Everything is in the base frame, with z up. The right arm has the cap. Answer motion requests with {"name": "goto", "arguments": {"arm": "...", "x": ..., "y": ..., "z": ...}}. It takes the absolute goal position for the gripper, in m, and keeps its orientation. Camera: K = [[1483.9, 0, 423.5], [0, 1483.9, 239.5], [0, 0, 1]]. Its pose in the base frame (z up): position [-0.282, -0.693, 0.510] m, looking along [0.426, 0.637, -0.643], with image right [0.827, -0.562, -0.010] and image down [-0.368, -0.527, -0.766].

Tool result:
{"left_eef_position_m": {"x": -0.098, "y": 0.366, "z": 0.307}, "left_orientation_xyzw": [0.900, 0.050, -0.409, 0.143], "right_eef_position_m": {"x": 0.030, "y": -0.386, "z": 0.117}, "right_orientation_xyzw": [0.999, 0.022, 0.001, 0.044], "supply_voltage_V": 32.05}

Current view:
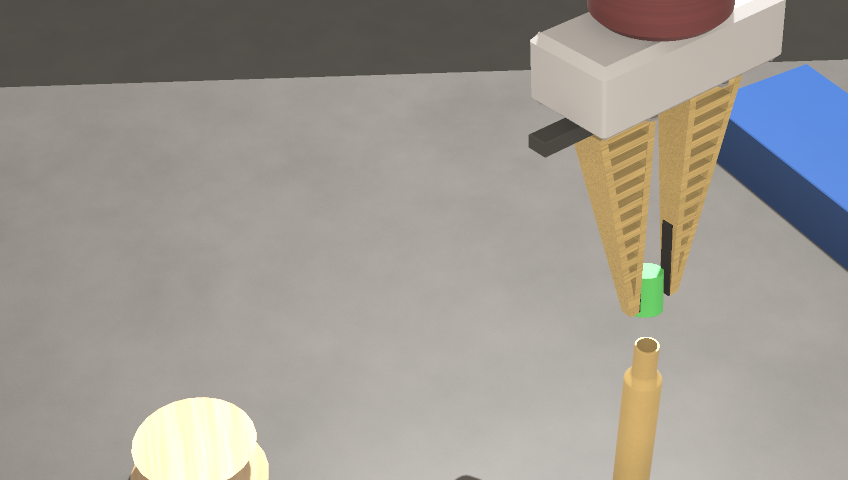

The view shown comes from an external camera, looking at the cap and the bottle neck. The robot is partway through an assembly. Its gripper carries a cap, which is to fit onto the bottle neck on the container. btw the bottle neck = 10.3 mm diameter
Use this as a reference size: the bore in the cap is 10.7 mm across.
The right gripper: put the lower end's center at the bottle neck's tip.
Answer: {"name": "goto", "arguments": {"arm": "right", "x": 0.031, "y": -0.388, "z": 0.099}}
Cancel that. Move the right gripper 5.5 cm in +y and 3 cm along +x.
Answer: {"name": "goto", "arguments": {"arm": "right", "x": 0.060, "y": -0.331, "z": 0.117}}
